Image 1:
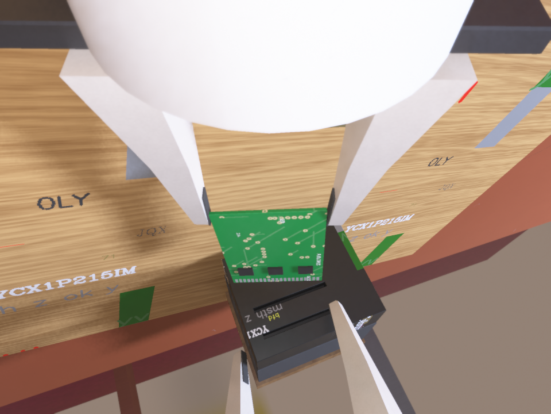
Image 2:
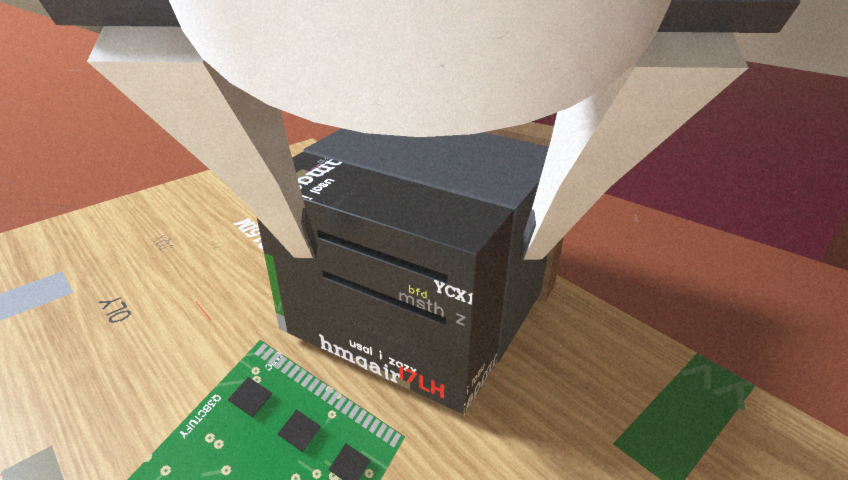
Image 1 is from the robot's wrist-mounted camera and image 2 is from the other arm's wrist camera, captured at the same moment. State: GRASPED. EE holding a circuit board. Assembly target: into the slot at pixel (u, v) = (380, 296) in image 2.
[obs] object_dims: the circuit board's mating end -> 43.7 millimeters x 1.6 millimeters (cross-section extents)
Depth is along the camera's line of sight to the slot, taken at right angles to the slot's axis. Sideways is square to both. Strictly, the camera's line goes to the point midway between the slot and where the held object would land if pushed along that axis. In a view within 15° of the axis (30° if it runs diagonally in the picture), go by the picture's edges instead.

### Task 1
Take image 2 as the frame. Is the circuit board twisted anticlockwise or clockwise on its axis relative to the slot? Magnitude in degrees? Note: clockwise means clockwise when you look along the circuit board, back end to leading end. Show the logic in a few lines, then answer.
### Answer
Across its leading end, its midline runs from (261, 341) to (403, 436)
Matched to the slot, that would run from (263, 359) to (407, 420)
So it's rolled about 21° clockwise
Answer: Clockwise, 21°
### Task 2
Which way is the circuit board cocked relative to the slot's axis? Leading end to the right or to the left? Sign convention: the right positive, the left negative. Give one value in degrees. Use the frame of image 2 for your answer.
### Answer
-5
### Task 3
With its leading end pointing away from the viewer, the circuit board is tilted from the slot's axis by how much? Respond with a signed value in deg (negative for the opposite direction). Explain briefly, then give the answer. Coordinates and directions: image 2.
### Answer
If it were straight, the circuit board would be seen about 62° from end-on
It's seen about 64° from end-on
Its back end leans 64 - 62 = 2° away from the viewer, so its leading end points toward the viewer
Answer: -2
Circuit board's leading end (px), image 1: (277, 280)
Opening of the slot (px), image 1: (290, 296)
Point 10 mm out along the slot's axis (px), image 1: (291, 291)
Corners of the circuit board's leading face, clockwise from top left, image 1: (234, 279), (320, 277), (321, 280), (234, 282)
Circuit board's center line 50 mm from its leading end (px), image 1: (269, 228)
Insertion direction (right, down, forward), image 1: [-0.01, 0.51, 0.86]
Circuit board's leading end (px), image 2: (331, 388)
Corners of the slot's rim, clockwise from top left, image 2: (321, 270), (445, 318), (445, 325), (322, 277)
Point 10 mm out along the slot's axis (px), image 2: (361, 315)
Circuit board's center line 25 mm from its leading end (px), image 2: (265, 475)
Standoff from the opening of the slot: 35.6 mm
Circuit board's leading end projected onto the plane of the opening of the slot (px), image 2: (405, 306)
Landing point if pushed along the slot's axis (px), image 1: (276, 302)
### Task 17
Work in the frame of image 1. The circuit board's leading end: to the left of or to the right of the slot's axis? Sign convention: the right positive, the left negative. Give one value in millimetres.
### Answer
-7.9
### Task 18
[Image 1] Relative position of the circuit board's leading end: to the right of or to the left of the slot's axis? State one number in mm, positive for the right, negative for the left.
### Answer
-7.9
